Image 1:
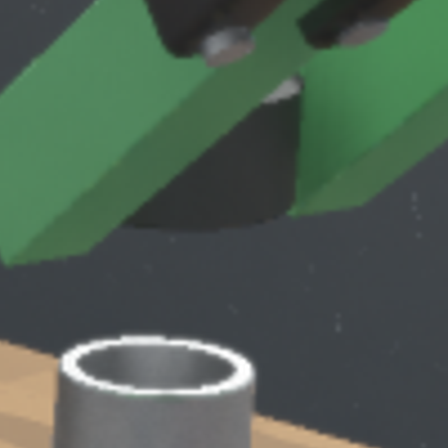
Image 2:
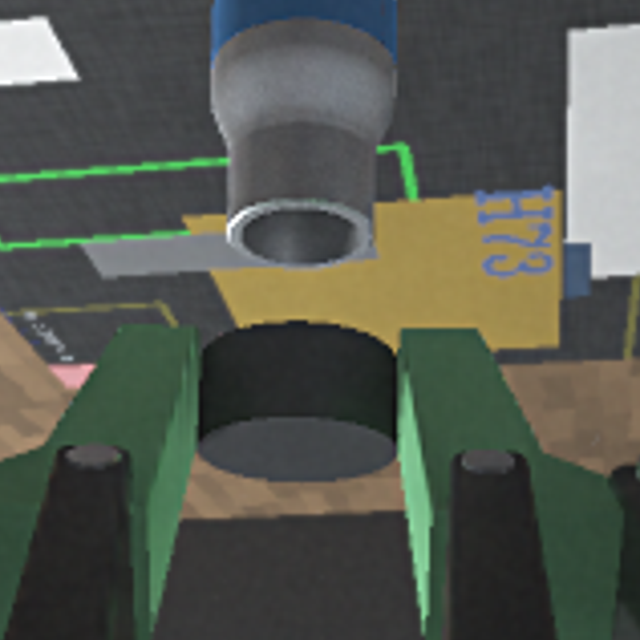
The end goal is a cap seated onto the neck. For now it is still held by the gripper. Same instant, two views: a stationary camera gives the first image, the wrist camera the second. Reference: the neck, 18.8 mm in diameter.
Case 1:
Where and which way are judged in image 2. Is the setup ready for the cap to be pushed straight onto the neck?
Yes. It's lined up and straight, so guide it straight on.
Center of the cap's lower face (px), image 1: (167, 196)
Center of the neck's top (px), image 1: (157, 366)
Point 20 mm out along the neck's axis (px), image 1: (171, 164)
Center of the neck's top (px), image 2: (300, 237)
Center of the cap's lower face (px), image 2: (298, 360)
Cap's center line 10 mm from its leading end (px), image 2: (297, 436)
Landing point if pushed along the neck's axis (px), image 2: (301, 238)
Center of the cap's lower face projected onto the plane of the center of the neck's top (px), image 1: (155, 366)
